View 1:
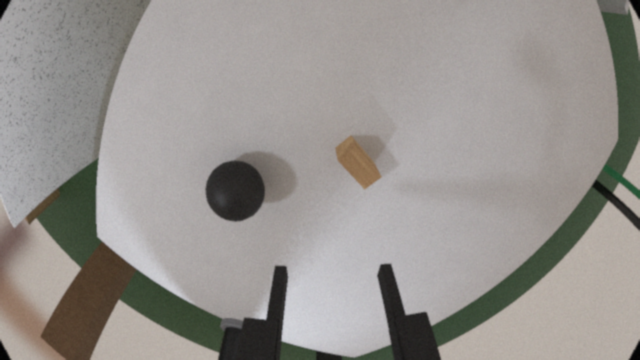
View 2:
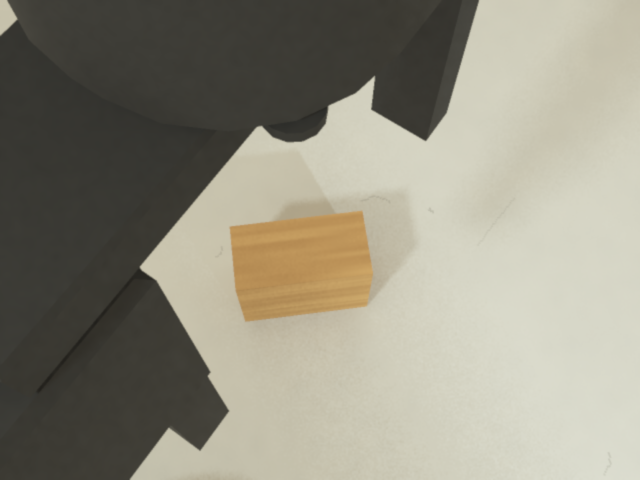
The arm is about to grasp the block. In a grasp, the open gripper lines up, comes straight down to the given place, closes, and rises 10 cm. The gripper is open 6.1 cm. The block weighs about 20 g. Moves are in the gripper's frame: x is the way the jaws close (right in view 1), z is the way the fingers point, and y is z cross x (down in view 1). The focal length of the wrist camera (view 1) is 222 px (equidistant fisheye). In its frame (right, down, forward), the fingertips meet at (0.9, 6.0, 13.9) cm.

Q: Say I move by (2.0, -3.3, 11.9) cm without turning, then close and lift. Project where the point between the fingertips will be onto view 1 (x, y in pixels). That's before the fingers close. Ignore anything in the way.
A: (347, 154)

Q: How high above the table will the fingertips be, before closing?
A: 1.3 cm

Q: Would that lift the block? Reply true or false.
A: true

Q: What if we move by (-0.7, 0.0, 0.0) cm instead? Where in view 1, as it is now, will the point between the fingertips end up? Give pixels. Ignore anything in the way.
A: (322, 270)

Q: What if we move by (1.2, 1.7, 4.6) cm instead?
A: (343, 240)

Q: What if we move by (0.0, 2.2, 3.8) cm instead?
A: (330, 251)

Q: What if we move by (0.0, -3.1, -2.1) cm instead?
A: (338, 265)
